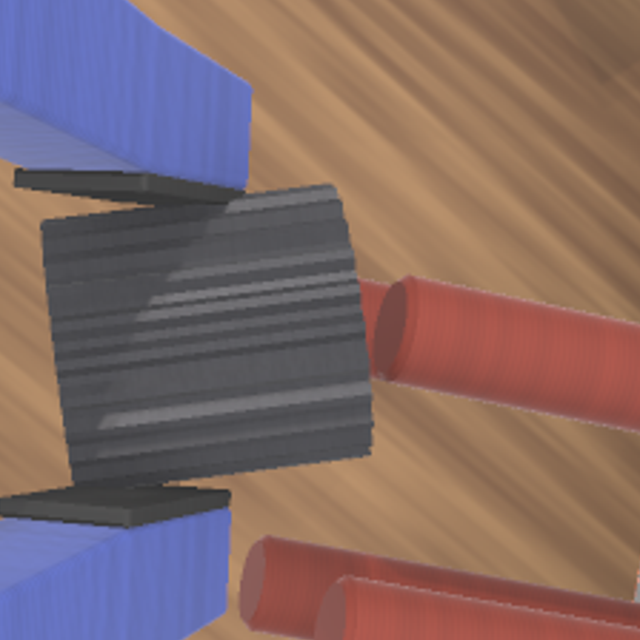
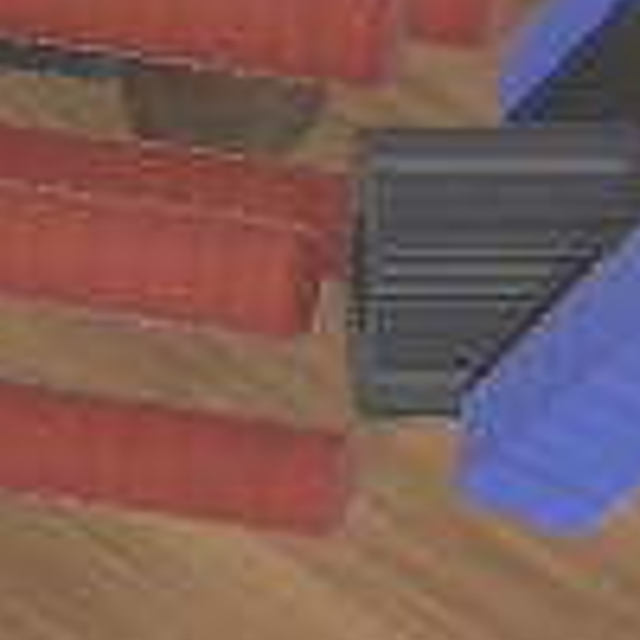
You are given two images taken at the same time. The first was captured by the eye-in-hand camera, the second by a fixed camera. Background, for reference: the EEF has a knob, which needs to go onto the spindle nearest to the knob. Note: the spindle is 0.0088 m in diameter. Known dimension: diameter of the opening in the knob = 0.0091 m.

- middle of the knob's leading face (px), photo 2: [360, 272]
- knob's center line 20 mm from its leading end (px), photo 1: [94, 352]
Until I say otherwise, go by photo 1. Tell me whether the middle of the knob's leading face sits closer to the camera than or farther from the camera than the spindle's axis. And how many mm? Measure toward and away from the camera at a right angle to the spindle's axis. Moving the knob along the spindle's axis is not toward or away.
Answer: closer, 2.4 mm
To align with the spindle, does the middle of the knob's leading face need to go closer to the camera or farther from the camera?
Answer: farther
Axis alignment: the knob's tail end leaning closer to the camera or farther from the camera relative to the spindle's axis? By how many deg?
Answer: farther, 11°
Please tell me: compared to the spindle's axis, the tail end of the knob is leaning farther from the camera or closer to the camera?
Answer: farther
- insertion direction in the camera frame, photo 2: [-0.98, -0.15, 0.13]
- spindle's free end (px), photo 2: [308, 286]
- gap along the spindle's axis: 4.1 mm
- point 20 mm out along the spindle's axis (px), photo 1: [148, 276]
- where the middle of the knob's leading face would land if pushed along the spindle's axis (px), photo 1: [399, 329]
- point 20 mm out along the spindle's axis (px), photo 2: [572, 325]
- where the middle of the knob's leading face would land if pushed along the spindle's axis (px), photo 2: [305, 264]
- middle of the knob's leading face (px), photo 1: [349, 319]
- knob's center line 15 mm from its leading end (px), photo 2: [563, 272]
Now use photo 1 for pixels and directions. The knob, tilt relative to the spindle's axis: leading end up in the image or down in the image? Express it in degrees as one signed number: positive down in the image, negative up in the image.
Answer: -19
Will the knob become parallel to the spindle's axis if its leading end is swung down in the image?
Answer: yes
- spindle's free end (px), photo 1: [389, 326]
